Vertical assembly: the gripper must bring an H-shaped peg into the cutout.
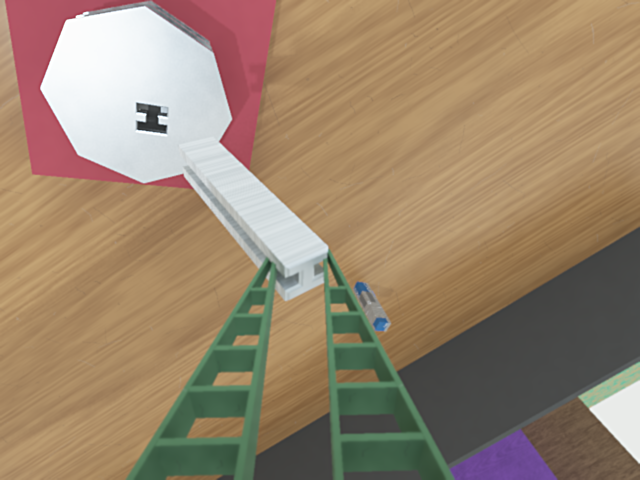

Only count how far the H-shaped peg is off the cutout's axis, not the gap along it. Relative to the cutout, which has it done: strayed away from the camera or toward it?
toward
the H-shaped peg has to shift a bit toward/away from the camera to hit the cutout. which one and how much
away, 13.4 mm
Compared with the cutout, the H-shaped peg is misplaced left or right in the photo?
Right
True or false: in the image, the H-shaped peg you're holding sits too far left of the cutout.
False
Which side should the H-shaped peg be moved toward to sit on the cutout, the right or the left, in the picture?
left
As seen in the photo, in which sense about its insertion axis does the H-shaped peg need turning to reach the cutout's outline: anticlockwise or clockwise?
clockwise
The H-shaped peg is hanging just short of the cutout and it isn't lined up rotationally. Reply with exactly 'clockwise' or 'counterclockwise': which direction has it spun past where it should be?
counterclockwise
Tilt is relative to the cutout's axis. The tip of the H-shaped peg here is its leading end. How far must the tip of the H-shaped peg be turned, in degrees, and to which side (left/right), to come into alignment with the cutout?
20 degrees, right
